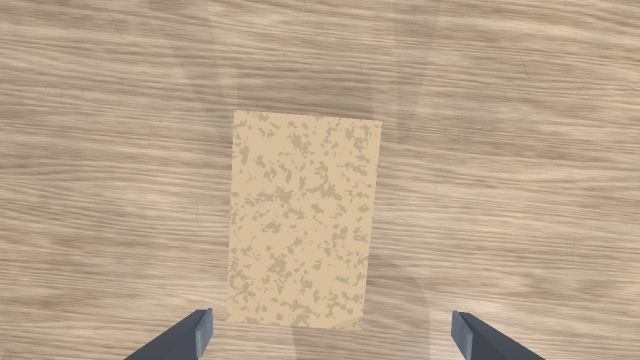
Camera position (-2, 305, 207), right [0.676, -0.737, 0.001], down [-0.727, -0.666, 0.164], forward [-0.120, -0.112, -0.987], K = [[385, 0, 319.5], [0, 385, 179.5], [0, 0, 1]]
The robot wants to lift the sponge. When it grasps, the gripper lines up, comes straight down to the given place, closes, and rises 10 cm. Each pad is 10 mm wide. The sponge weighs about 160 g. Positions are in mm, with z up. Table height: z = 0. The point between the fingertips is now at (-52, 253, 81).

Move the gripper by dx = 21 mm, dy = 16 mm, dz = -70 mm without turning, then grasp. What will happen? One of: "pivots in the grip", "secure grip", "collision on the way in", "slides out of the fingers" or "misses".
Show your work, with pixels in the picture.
Open fingertips: (253, 203) and (414, 204)
Their height above the table: 10 mm
Way in: a finger hits the sponge at (244, 221).
Answer: collision on the way in
